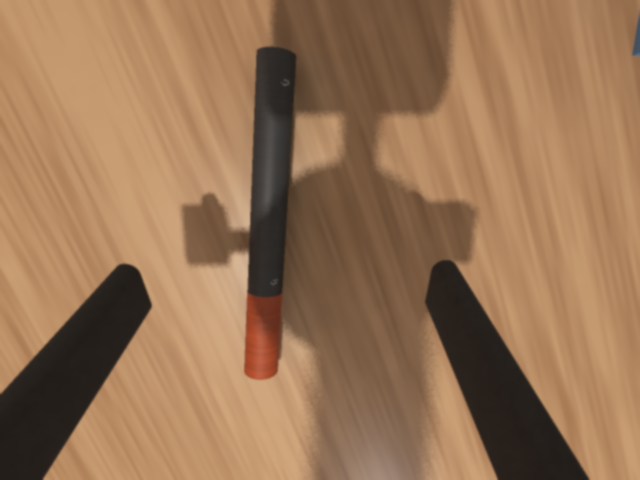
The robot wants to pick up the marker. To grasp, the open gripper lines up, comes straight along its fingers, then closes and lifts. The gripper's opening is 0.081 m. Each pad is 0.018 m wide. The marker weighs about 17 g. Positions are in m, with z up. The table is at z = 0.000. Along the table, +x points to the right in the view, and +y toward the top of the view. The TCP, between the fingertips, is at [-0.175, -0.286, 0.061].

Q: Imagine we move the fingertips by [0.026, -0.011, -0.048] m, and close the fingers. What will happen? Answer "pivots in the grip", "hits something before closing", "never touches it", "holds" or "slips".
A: hits something before closing
